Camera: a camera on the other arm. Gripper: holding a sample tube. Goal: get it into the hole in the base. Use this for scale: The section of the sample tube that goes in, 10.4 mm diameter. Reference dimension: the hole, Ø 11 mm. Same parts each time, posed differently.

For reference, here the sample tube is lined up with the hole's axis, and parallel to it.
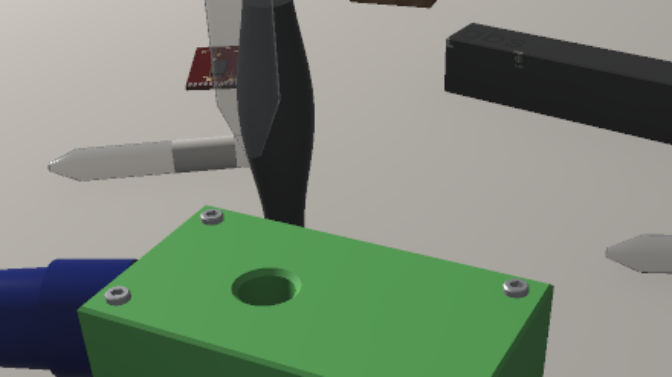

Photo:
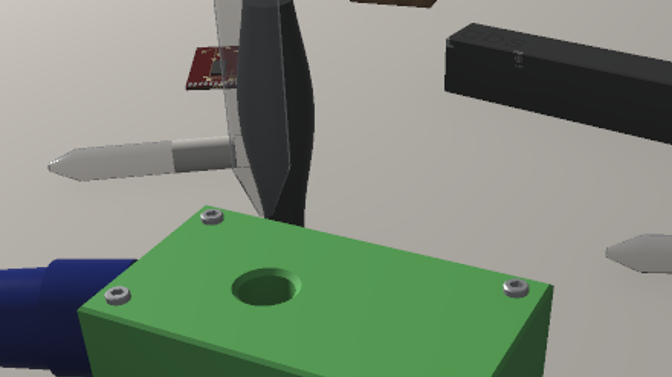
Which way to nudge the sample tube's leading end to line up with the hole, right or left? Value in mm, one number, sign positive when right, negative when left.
-1
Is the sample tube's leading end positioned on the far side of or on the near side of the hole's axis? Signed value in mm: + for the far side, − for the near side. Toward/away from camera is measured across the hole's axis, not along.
+7
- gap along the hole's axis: 11 mm

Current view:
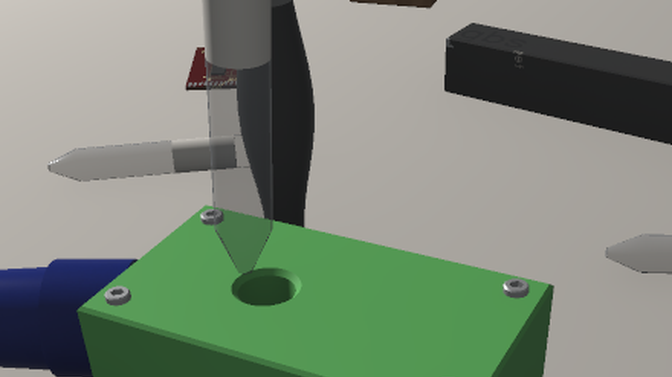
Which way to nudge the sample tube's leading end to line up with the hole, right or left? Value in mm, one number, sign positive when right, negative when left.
+4
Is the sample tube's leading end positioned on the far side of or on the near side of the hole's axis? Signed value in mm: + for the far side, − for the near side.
+2
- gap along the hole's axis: 3 mm

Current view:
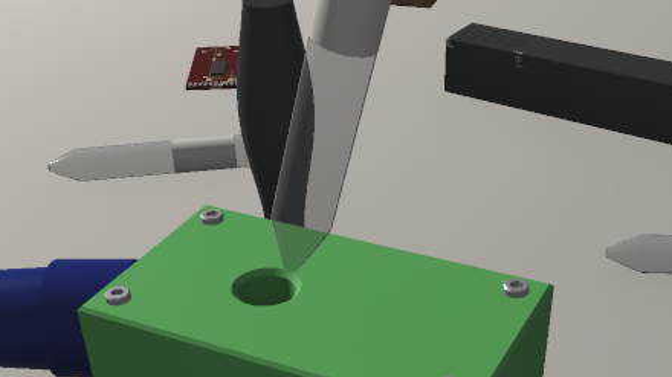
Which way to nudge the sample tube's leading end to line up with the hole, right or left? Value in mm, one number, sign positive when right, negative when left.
-5
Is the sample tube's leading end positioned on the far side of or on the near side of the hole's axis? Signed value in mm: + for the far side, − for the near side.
-9
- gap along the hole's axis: 9 mm

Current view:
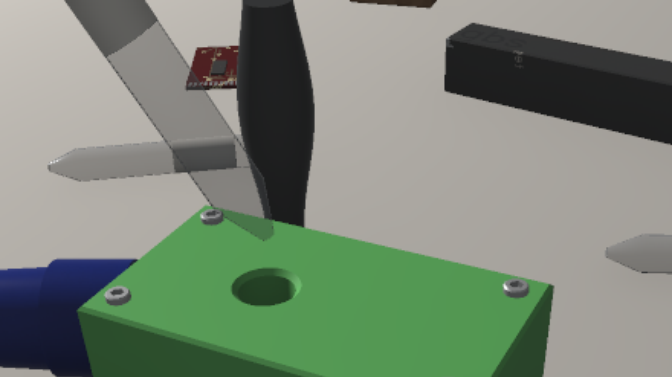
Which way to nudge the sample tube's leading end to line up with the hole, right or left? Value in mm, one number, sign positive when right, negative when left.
-1
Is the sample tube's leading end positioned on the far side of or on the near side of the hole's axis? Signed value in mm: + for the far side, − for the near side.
+1
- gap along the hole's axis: 10 mm

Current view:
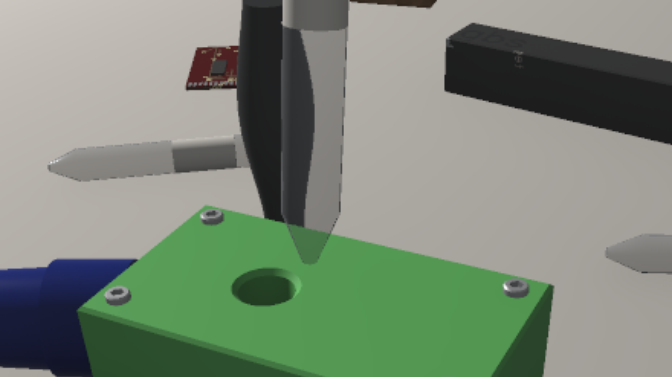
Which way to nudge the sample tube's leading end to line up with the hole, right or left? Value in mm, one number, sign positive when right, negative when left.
-8
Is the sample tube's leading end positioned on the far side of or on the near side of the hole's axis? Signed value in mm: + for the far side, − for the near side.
-2
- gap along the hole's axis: 6 mm

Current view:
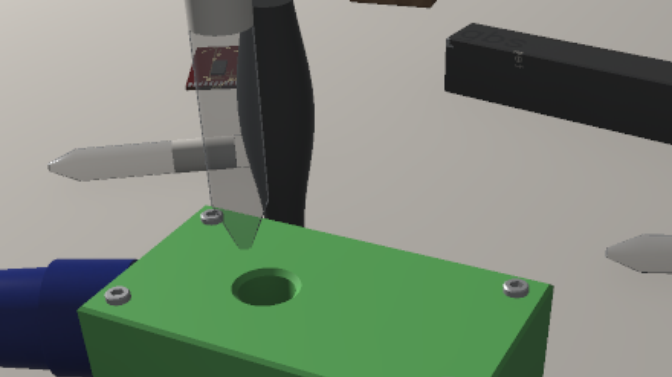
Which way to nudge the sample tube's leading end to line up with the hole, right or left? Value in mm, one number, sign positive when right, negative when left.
+3
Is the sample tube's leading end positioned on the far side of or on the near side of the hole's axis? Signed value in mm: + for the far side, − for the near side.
+4
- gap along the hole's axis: 6 mm

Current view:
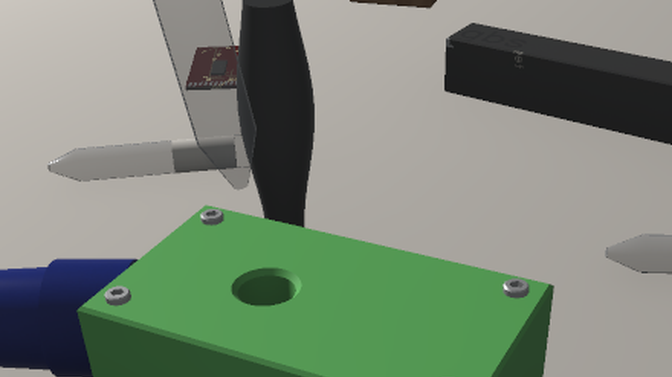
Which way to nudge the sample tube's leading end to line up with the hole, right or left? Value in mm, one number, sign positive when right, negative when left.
+3
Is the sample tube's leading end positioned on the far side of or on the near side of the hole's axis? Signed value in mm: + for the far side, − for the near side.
+2
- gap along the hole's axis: 20 mm
